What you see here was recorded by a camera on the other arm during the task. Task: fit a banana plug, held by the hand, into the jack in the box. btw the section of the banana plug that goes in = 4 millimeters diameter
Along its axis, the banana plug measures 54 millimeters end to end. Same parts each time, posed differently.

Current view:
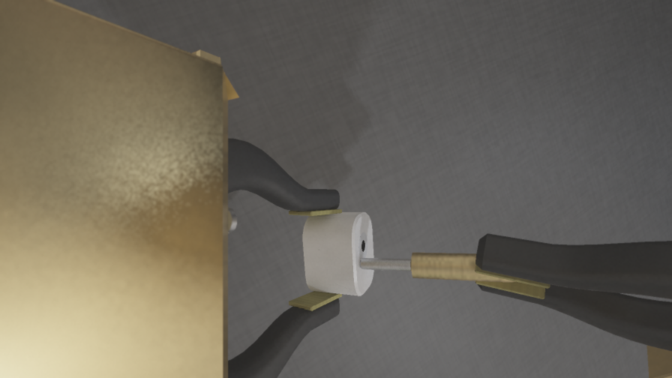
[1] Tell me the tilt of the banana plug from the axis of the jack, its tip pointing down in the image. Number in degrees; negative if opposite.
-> 2
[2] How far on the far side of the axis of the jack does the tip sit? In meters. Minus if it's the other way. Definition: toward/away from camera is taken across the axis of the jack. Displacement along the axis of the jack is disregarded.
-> -0.0027
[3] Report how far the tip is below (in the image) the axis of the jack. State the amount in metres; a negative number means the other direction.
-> 0.0062
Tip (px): (360, 263)
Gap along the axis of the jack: 0.0002 m

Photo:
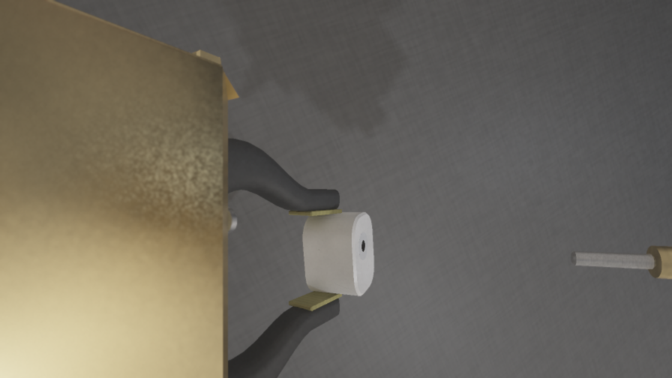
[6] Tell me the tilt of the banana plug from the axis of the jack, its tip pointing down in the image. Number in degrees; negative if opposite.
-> 0
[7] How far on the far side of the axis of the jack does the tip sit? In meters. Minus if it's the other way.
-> -0.0009
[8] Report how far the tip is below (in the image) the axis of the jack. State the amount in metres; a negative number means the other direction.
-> 0.0009
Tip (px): (571, 258)
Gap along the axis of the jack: 0.0627 m

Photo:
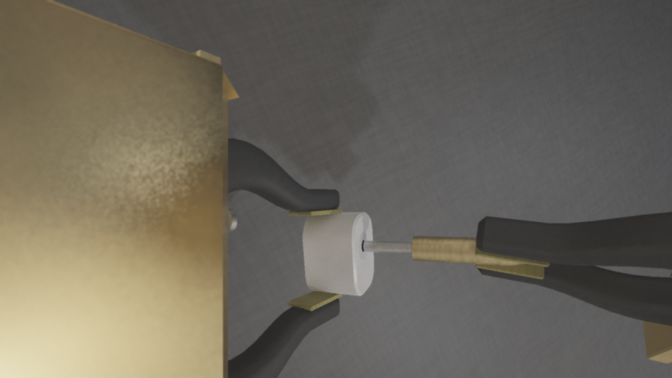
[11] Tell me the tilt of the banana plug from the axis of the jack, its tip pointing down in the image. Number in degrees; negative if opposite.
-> 0
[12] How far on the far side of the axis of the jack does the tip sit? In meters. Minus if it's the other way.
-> 0.0000
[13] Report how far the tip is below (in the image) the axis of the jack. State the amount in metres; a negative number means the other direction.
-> 0.0000
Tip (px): (363, 246)
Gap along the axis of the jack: 0.0002 m

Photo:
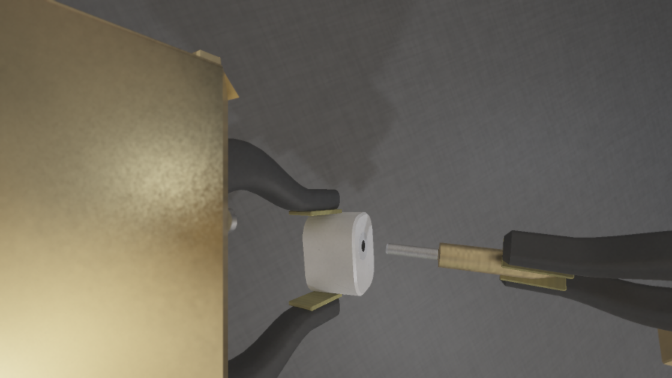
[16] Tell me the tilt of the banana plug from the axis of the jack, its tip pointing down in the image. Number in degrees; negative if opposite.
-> -4
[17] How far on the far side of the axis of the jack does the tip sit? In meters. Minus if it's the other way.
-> 0.0009
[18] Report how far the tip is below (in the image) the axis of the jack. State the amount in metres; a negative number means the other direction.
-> 0.0005
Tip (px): (386, 248)
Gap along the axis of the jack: 0.0083 m

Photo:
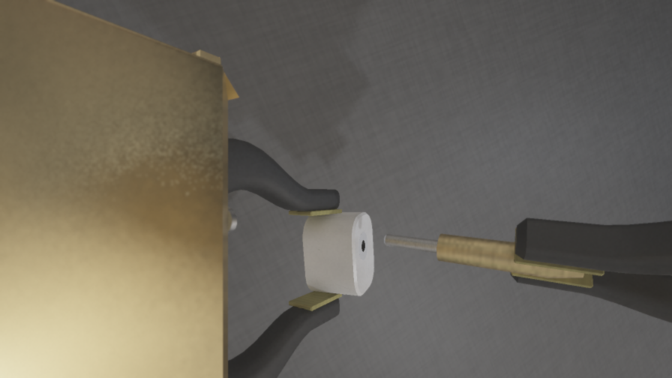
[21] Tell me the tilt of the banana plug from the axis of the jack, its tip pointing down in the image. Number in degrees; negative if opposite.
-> -6
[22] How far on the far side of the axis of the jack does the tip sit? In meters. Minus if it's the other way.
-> -0.0054
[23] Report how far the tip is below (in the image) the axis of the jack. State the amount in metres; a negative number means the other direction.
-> -0.0025
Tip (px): (385, 239)
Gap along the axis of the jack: 0.0096 m

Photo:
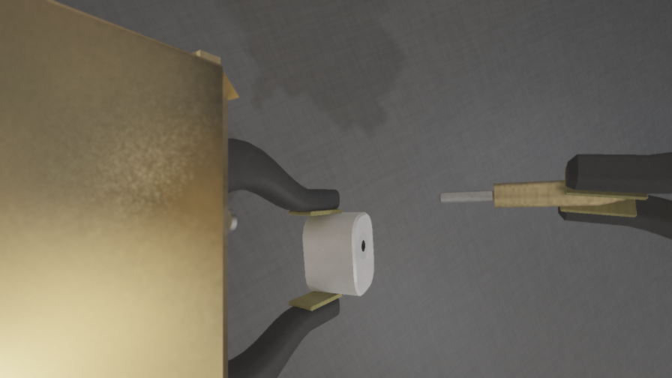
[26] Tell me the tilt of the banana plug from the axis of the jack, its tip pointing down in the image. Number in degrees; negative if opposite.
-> 1
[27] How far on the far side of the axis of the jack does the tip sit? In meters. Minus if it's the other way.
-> 0.0102
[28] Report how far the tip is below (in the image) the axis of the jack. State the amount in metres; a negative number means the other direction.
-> -0.0178
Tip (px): (439, 197)
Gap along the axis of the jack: 0.0257 m
